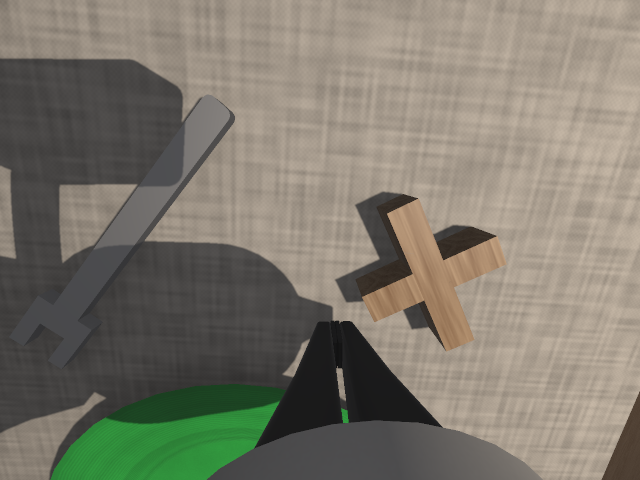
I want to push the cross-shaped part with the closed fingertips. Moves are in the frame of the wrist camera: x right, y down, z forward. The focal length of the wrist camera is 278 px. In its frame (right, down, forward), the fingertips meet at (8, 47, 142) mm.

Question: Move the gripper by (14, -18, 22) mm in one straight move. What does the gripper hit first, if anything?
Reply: The cross-shaped part
